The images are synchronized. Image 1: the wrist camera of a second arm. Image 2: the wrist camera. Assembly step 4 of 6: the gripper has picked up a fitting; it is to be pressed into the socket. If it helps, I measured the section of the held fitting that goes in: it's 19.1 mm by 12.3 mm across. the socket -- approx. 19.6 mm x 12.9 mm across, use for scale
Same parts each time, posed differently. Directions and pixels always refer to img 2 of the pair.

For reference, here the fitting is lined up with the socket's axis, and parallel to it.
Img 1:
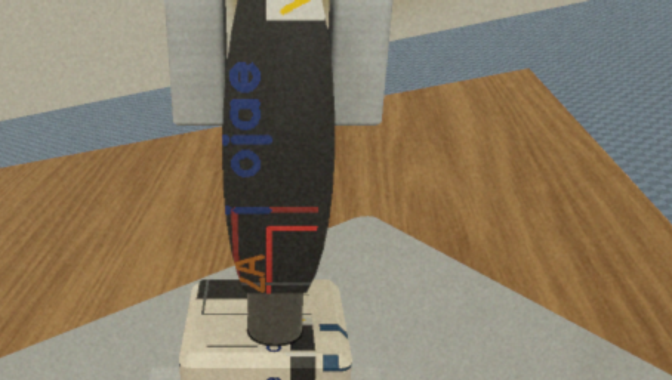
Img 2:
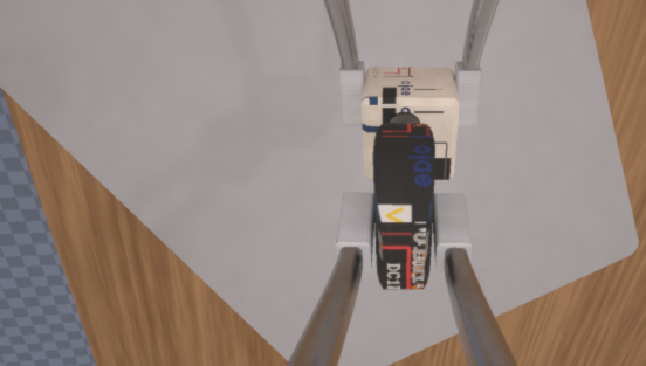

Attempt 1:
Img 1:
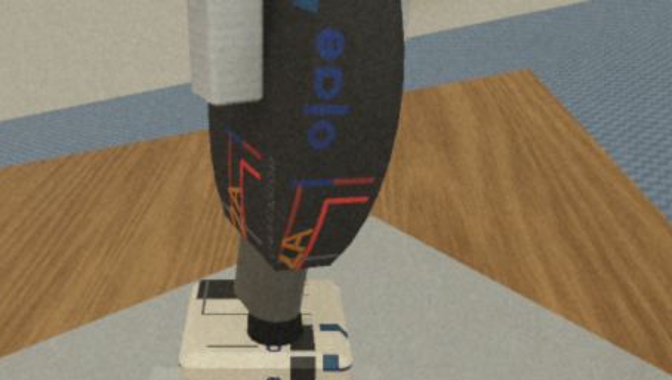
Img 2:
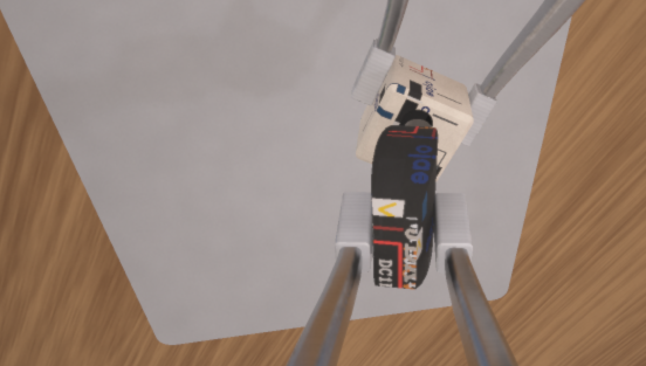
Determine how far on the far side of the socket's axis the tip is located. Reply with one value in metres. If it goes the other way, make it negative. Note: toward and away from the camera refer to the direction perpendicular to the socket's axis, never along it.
+0.0011
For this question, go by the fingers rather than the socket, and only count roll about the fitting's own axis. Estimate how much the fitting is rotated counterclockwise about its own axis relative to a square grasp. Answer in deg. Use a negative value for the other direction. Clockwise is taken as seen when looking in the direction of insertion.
0

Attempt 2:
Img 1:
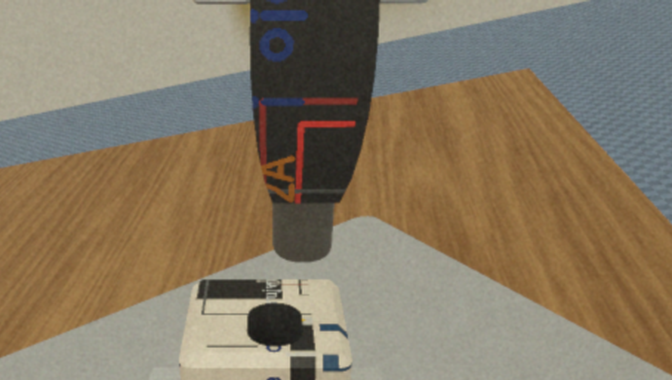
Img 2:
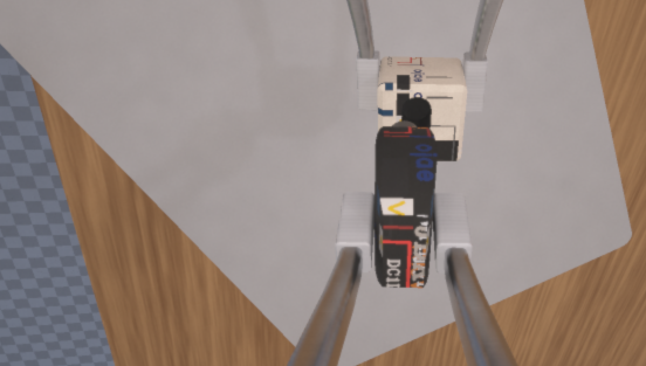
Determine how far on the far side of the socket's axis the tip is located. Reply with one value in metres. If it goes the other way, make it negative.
-0.0007
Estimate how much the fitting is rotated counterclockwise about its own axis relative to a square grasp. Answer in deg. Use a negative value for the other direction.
-1
